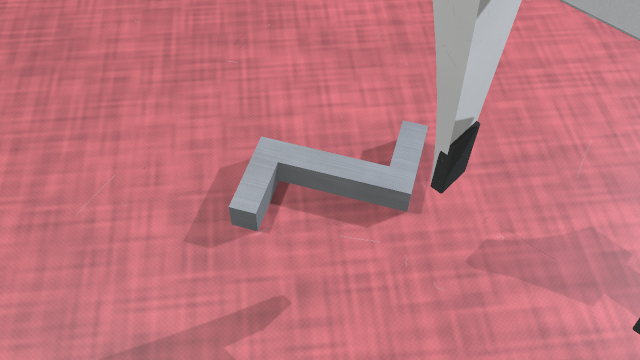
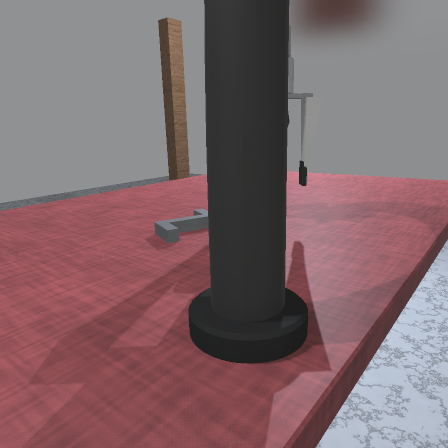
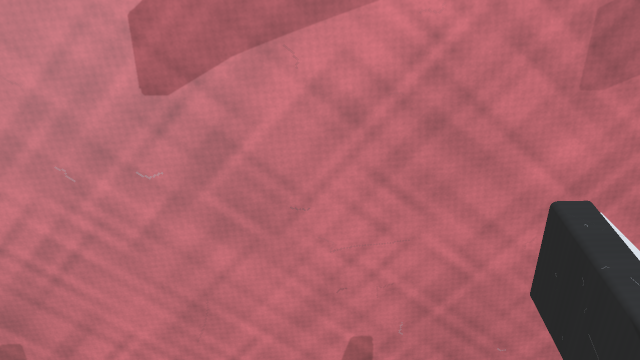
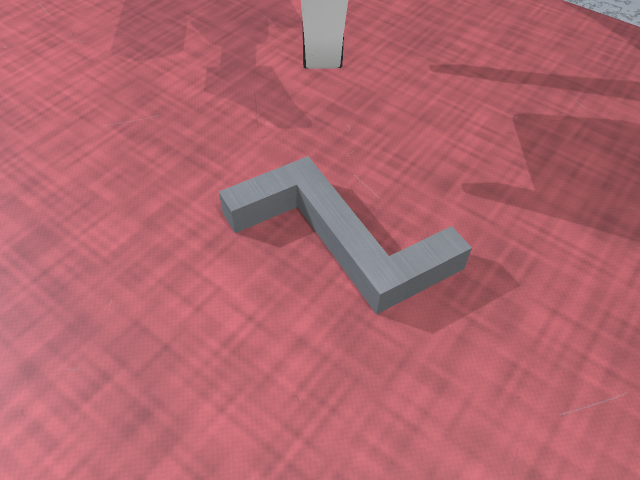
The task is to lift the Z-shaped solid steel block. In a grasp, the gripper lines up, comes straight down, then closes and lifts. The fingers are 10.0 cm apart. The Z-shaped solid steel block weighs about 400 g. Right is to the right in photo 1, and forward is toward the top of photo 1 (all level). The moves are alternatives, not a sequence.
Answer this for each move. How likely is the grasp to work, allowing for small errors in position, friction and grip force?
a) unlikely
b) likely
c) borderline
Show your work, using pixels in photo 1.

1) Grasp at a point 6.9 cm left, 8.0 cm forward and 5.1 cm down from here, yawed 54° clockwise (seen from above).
Open fingertips: [366, 243] and [380, 112]
Their height above the table: 1.1 cm
Way in: clear.
The fingers overlap it by 0.7 cm from their tips.
Width at the pads: 1.7 cm
Once gripped, the pads press on it head-on.
Weight: about 400 g
Center of mass: [333, 173], 2.5 cm horizontally from the middle of where it's gripped
The pads can hold that.
Answer: b

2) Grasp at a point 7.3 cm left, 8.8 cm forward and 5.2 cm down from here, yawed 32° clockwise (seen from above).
Open fingertips: [344, 104] and [393, 230]
Their height above the table: 1.0 cm
Way in: clear.
The fingers overlap it by 0.8 cm from their tips.
Width at the pads: 2.3 cm
Once gripped, the pads press on it head-on.
Weight: about 400 g
Center of mass: [333, 173], 2.6 cm horizontally from the middle of where it's gripped
The pads can hold that.
Answer: b

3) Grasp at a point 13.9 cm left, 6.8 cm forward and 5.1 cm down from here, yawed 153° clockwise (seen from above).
Open fingertips: [177, 167] and [337, 208]
Their height above the table: 1.1 cm
Way in: clear.
The fingers overlap it by 0.7 cm from their tips.
Width at the pads: 1.5 cm
Once gripped, the pads press on it head-on.
Weight: about 400 g
Center of mass: [333, 173], 4.7 cm horizontally from the middle of where it's gripped
The pads can hold that.
Answer: b
